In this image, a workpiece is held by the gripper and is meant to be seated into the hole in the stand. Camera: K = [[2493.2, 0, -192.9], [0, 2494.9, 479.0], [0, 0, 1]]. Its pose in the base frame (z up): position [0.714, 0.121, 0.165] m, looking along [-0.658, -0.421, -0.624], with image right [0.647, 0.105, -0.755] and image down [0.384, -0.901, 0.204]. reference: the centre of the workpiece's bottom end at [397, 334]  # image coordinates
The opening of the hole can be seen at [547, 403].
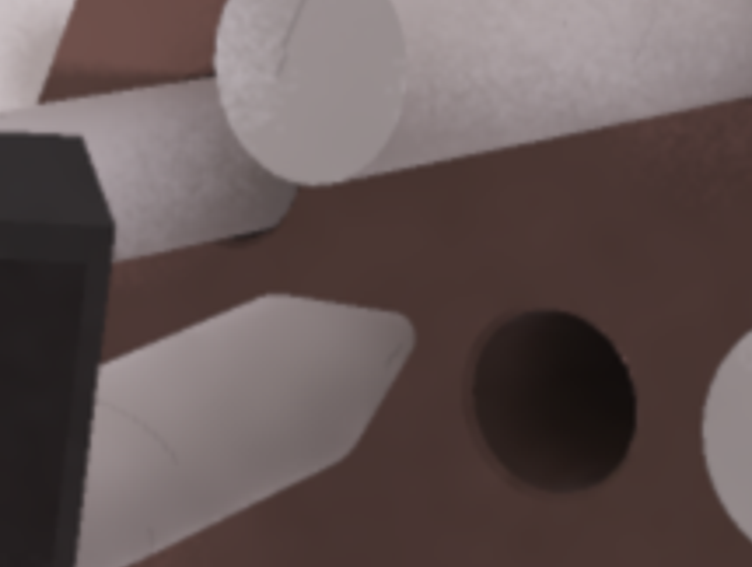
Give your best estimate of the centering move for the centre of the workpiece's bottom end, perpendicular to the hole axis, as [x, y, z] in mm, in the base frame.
[8.8, -3.9, 0.0]
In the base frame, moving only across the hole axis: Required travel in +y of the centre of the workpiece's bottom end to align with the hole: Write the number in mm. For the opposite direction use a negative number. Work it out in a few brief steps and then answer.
Move down in the image ≈ 8.2 mm, along [0.58, -0.82, 0.00]
Move away from the camera ≈ -5.0 mm, along [-0.82, -0.58, 0.00]
y: 8.2 × -0.82 + -5.0 × -0.58 = -3.8 mm
Final answer: -3.8
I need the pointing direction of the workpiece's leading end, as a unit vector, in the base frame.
[0.01, 0.14, -0.99]
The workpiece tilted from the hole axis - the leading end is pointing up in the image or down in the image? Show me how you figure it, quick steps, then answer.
Leading end at [397, 334]
30 mm back along its center line: [116, 463]
If it were straight, that would be at [126, 408]
The difference has a component of 49.4 px down in the image
At about 14.79 px/mm, that's 49.4 / 14.79 = 3.3 mm
Its back end leans asin(3.3 / 30) = 6° that way, so its leading end points up in the image
Final answer: Up
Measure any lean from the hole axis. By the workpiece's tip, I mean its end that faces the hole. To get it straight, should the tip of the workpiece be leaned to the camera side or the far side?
Lean it 5° to the far side.
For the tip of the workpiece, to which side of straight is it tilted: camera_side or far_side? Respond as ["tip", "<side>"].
["tip", "camera_side"]
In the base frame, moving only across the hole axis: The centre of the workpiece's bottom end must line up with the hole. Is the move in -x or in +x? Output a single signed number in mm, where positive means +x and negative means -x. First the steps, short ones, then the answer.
Move down in the image ≈ 8.2 mm, along [0.58, -0.82, 0.00]
Move away from the camera ≈ -5.0 mm, along [-0.82, -0.58, 0.00]
x: 8.2 × 0.58 + -5.0 × -0.82 = 8.9 mm
Final answer: +8.9
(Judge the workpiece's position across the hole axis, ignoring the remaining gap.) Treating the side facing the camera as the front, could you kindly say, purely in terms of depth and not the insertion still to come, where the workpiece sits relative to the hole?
Behind it
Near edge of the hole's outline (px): [627, 381]
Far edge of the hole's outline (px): [473, 424]
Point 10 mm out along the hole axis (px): [469, 428]
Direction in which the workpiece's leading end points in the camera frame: [0.77, -0.33, 0.55]
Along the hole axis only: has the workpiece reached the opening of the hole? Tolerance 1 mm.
No
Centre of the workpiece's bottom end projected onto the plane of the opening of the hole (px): [463, 315]
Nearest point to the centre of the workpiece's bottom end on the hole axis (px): [483, 424]
